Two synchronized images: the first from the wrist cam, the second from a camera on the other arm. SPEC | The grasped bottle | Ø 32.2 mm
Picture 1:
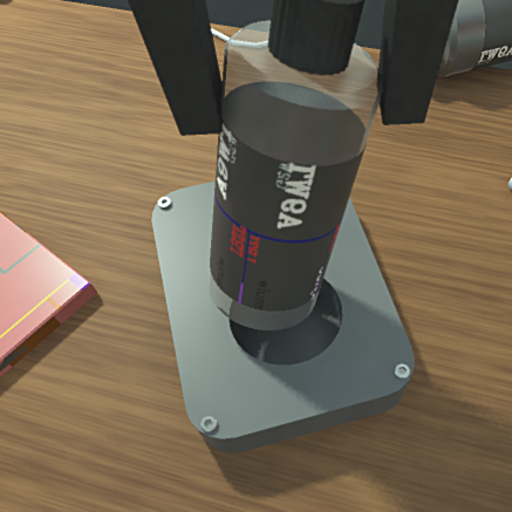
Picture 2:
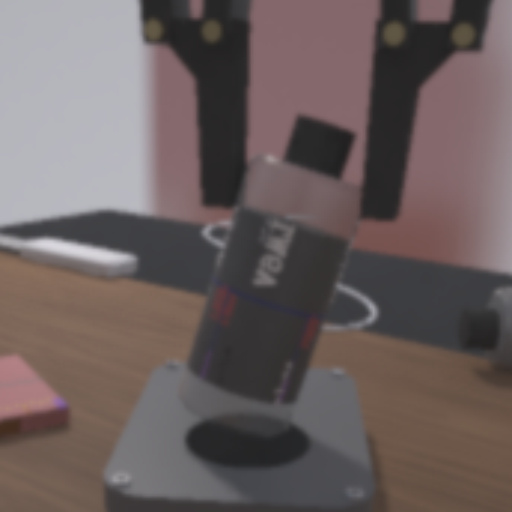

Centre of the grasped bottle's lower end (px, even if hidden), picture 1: [262, 292]
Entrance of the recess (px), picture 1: [285, 313]
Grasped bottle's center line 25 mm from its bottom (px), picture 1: [274, 228]
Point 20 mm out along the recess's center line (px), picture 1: [280, 275]
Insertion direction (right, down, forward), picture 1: [0.03, 0.44, 0.90]
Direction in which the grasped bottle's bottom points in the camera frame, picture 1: [-0.21, 0.59, 0.78]
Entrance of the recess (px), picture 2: [247, 439]
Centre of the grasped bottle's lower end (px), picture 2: [230, 414]
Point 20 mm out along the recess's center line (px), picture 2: [250, 370]
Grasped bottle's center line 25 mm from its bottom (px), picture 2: [258, 330]
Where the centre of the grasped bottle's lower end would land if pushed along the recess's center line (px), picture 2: [230, 428]
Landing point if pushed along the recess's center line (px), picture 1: [264, 300]

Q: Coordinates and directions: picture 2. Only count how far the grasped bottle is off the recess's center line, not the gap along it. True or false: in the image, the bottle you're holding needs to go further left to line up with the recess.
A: False

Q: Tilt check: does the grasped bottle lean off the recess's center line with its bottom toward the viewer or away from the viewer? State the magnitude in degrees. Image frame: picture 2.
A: 6 degrees toward

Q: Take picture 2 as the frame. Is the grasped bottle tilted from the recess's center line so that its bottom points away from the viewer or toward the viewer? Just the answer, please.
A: Toward

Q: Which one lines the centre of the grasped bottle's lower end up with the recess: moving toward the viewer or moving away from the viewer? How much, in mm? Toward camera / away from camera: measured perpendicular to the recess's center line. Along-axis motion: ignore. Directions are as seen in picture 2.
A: 6.8 mm toward

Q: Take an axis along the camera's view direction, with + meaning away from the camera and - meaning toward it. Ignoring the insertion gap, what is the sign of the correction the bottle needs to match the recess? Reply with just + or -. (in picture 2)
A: -

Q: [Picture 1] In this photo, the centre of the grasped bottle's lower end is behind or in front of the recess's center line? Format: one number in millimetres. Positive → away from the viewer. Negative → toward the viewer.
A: +6.0

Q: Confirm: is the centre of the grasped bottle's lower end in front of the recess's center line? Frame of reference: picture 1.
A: No
